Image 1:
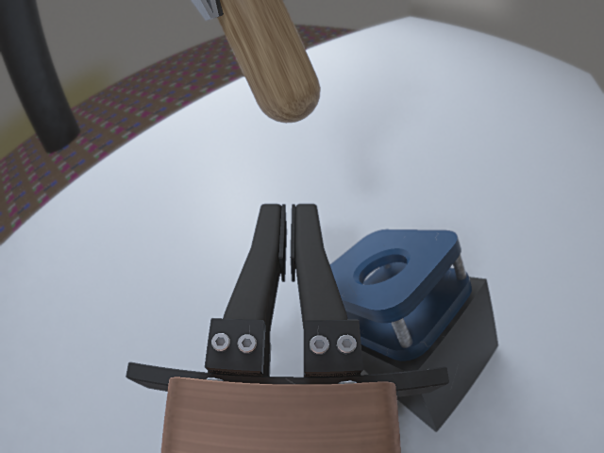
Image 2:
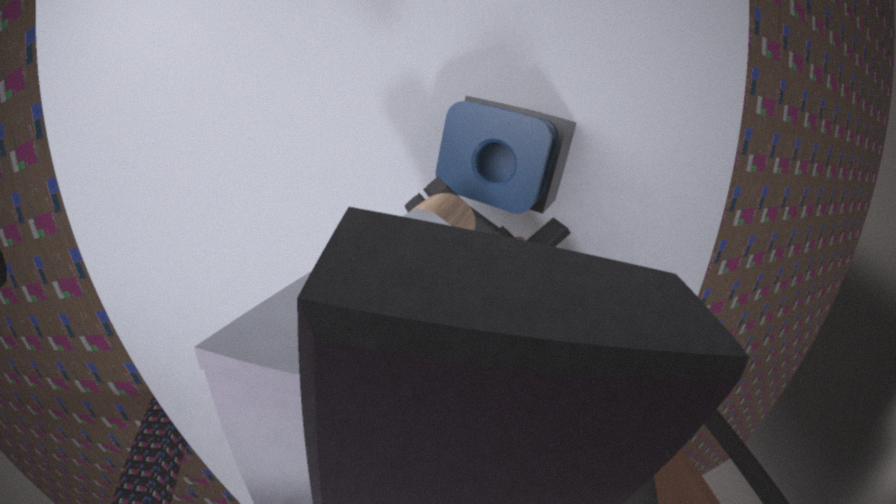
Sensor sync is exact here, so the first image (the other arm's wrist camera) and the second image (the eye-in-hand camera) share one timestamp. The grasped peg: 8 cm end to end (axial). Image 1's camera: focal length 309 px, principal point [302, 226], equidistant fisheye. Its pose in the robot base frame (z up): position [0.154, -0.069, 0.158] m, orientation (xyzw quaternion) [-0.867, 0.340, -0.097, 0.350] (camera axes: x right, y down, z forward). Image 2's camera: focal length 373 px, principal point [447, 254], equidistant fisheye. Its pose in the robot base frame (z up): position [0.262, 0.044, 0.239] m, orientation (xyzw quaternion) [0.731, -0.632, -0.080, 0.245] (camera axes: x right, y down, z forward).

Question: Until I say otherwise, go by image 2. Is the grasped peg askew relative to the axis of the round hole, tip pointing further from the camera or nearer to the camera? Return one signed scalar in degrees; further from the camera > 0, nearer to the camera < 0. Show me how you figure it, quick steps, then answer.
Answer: Tip at [452, 215]
10 mm back along its center line: [445, 223]
If it were straight, that would be at [441, 221]
The difference has a component of 2.8 px nearer to the camera
At about 2.37 px/mm, that's 2.8 / 2.37 = 1.2 mm
Its rear end leans asin(1.2 / 10) = 7° that way, so its tip points further from the camera
Answer: 7
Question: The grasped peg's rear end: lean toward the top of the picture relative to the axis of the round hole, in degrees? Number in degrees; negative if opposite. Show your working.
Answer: Tip at [452, 215]
10 mm back along its center line: [445, 223]
If it were straight, that would be at [441, 221]
The difference has a component of 3.1 px toward the bottom of the picture
At about 2.72 px/mm, that's 3.1 / 2.72 = 1.1 mm
Its rear end leans asin(1.1 / 10) = 6° that way, so its tip points toward the top of the picture
Answer: -6
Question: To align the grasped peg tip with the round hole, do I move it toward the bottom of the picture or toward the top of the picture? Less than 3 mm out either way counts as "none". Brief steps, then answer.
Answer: Tip at [452, 215], round hole at [493, 162]
Gap along the axis ≈ 70.2 mm
Pushed straight in, it lands at [505, 187]
Its miss has a component of 27.2 px toward the bottom of the picture
Scale that way ≈ 1.79 px/mm
Offset = 27.2 / 1.79 = 15.2 mm
Answer: Up
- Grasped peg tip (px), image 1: [300, 120]
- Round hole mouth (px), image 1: [381, 265]
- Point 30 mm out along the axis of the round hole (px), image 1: [354, 206]
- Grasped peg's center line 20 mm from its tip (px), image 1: [277, 67]
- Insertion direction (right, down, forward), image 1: [0.46, 0.85, 0.25]
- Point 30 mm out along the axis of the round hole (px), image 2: [473, 168]
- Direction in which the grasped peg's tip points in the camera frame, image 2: [0.29, -0.38, 0.88]
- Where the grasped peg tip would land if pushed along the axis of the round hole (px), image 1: [380, 284]
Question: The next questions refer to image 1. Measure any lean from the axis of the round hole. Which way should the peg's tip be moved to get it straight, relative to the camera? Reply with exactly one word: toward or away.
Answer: toward
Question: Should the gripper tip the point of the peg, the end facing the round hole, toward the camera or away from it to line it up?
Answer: Toward the camera
